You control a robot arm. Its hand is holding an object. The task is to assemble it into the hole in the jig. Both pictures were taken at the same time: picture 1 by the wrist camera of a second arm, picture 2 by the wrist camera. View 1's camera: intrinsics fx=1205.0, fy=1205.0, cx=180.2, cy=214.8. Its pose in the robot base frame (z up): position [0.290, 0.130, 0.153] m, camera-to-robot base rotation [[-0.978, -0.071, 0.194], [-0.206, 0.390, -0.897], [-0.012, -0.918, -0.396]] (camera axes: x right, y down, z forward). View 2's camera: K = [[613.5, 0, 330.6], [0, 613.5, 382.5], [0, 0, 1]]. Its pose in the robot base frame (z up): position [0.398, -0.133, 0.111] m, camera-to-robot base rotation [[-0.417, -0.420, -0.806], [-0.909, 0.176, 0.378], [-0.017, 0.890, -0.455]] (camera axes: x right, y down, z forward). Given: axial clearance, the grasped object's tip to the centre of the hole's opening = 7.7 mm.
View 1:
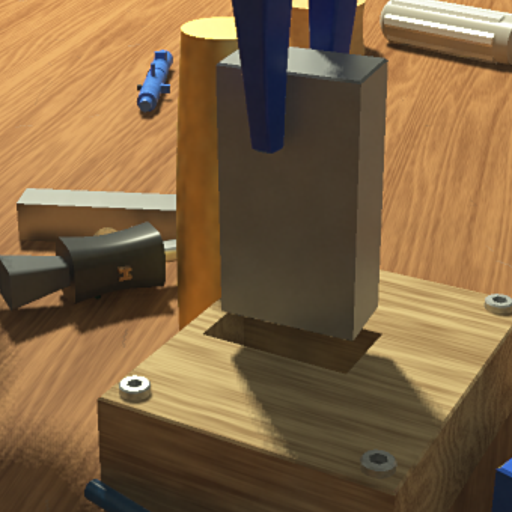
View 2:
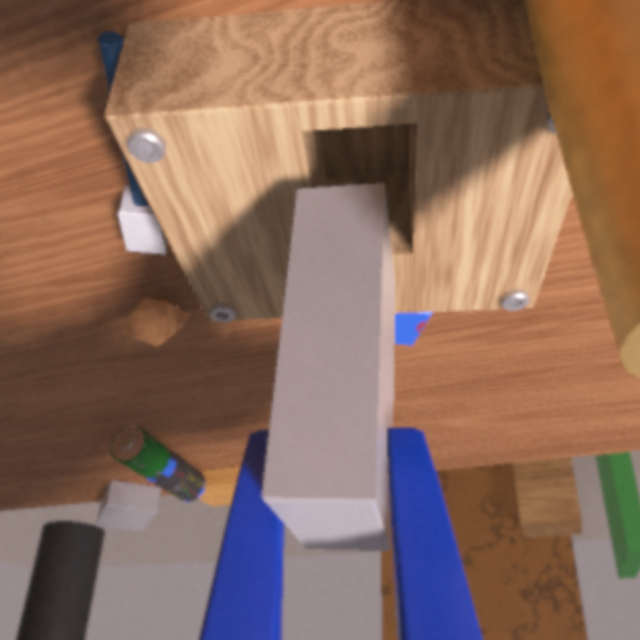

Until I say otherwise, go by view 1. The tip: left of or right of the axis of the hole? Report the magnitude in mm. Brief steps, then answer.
Tip at (299, 310), hole at (292, 334)
Gap along the axis ≈ 7.7 mm
Pushed straight in, it lands at (298, 342)
Its miss has a component of 6.8 px right
Scale that way ≈ 4.65 px/mm
Offset = 6.8 / 4.65 = 1.5 mm
Answer: 1.5 mm right

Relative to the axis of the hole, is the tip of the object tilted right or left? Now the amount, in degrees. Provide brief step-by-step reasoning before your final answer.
Tip at (299, 310)
50 mm back along its center line: (301, 87)
If it were straight, that would be at (306, 84)
The difference has a component of 4.9 px left
At about 5.15 px/mm, that's 4.9 / 5.15 = 1.0 mm
Its tail end leans asin(1.0 / 50) = 1° that way, so its tip points right
Answer: 1° right

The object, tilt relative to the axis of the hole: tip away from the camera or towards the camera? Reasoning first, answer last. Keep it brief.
If it were straight, the object would be seen about 62° from end-on
It's seen about 60° from end-on
Its tail end leans 62 - 60 = 2° towards the camera, so its tip points away from the camera
Answer: away

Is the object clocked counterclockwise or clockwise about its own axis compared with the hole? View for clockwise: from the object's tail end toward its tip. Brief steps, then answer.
Across its tip, its midline runs from (238, 297) to (363, 324)
Matched to the hole, that would run from (240, 295) to (362, 326)
So it's rolled about 3° counterclockwise
Answer: counterclockwise

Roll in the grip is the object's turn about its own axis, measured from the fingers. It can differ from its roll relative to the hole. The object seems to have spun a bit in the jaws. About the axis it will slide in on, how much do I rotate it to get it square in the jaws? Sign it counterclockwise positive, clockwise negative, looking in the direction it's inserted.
-8°

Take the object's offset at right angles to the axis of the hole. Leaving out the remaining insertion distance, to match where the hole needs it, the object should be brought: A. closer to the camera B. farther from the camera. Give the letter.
B

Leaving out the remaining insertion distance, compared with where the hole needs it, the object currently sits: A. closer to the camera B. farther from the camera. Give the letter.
A

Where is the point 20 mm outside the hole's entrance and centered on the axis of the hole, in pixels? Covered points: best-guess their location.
(294, 250)

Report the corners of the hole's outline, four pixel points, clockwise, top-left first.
(201, 334), (244, 298), (382, 333), (346, 374)

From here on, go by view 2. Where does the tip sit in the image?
(351, 241)

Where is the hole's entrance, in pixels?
(363, 199)

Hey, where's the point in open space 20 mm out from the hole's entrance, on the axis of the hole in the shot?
(364, 284)

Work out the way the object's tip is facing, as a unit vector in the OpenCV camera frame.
[0.06, -0.89, 0.45]

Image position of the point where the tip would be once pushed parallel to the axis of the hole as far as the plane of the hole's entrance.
(351, 210)

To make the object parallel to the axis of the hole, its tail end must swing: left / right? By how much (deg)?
3° right
